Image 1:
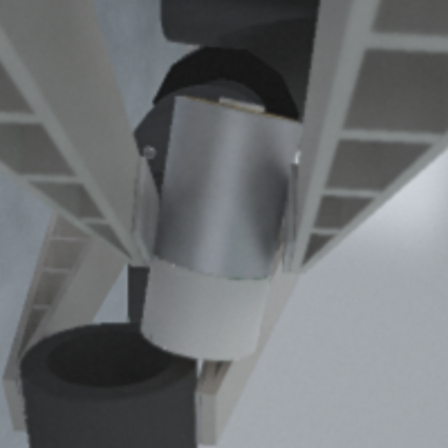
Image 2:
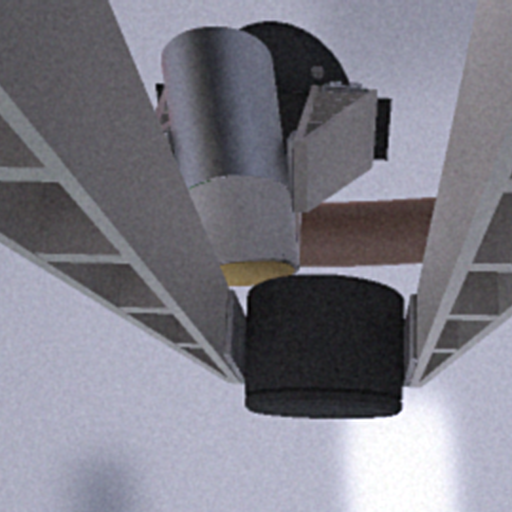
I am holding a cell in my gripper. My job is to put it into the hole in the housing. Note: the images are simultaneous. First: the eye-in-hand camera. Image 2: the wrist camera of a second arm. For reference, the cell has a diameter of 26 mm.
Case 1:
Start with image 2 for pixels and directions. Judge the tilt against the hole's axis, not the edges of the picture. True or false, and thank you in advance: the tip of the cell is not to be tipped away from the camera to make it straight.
True

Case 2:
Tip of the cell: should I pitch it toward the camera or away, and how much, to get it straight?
Toward, 5°

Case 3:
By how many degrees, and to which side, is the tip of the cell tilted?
9° to the right

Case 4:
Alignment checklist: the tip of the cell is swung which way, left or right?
right

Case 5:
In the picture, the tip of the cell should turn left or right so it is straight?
left

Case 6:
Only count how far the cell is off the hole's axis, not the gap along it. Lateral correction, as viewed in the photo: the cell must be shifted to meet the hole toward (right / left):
Right

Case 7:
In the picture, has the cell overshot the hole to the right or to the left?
It has overshot to the left.

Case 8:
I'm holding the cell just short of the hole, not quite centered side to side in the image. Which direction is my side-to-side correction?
Rightward.
